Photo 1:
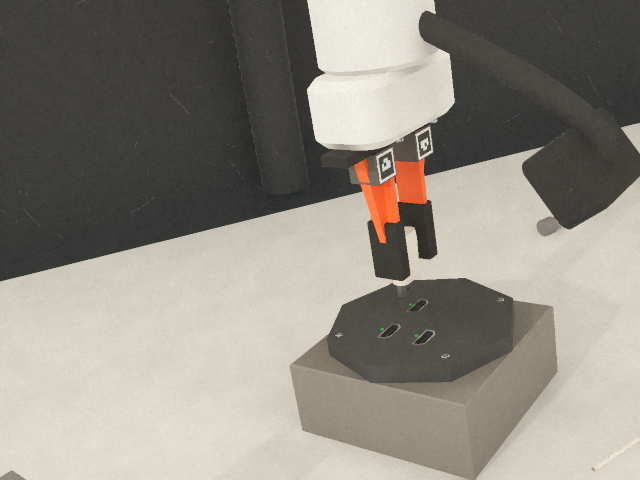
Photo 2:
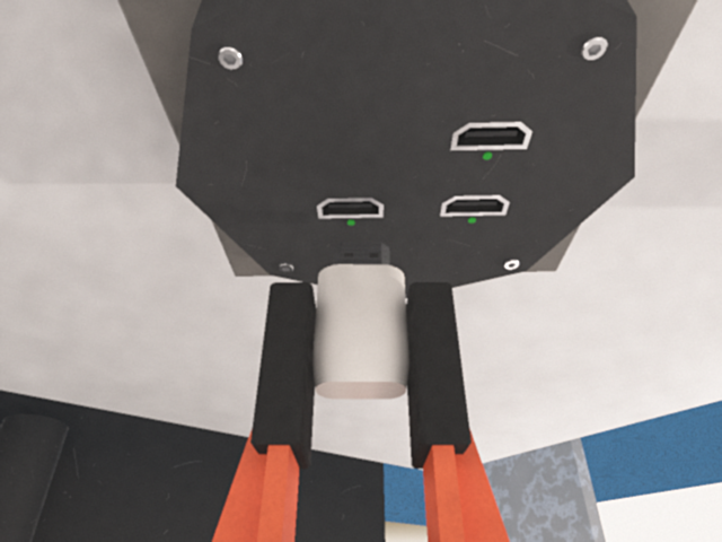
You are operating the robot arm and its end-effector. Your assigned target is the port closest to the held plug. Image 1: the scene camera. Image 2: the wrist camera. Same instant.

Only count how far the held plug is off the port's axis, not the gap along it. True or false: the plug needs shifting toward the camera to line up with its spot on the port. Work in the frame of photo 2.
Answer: True
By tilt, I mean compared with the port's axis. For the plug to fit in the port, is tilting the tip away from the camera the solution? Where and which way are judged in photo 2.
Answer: No
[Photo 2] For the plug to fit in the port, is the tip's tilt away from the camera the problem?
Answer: Yes
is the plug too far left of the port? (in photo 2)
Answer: no
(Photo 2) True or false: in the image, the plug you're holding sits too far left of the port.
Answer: False
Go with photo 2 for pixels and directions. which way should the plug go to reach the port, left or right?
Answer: left
